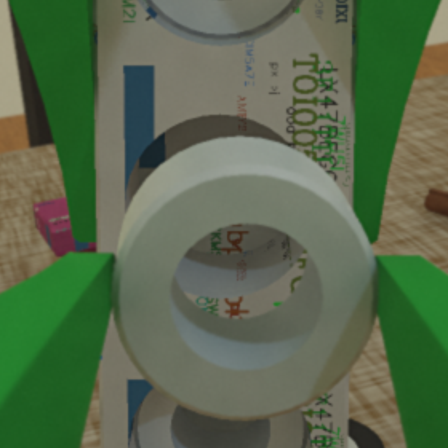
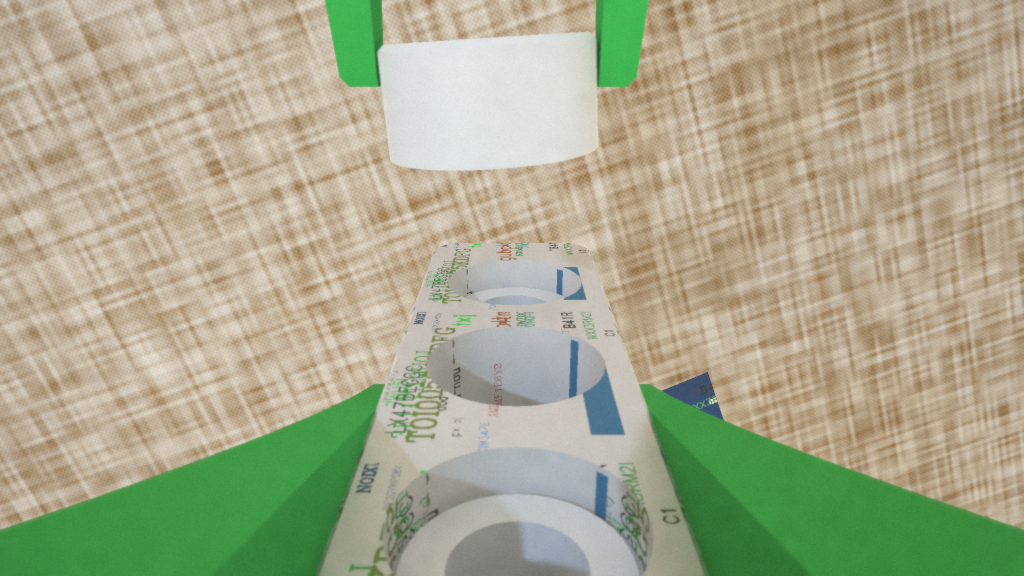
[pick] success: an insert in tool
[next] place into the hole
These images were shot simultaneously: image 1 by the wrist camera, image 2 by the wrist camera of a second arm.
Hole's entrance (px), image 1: (219, 207)
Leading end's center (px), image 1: (238, 253)
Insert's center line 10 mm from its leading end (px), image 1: (243, 279)
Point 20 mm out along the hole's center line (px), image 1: (216, 244)
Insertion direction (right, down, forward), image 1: [0.02, -0.15, 0.99]
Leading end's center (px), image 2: (494, 150)
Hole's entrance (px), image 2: (515, 361)
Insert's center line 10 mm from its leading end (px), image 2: (489, 83)
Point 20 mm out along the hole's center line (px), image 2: (516, 255)
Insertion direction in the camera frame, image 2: [0.00, 0.94, 0.34]
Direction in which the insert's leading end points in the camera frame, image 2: [0.06, 0.94, 0.34]
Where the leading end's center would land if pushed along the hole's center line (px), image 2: (496, 373)
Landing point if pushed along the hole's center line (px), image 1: (240, 180)
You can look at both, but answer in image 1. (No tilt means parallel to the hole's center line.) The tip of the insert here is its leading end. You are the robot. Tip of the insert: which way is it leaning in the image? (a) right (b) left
b
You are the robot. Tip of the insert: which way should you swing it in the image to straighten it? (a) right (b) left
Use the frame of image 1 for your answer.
a
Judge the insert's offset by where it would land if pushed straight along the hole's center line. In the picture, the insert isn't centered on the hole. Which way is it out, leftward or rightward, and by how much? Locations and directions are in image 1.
Rightward, 3.2 mm
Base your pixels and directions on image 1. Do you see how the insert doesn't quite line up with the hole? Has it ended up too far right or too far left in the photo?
It's ended up too far right.
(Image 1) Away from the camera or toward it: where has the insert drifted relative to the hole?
Toward it
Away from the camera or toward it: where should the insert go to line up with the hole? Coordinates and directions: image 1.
Away from it
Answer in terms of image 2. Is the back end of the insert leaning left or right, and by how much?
Left, 3°
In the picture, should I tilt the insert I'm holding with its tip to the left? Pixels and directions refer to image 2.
Yes
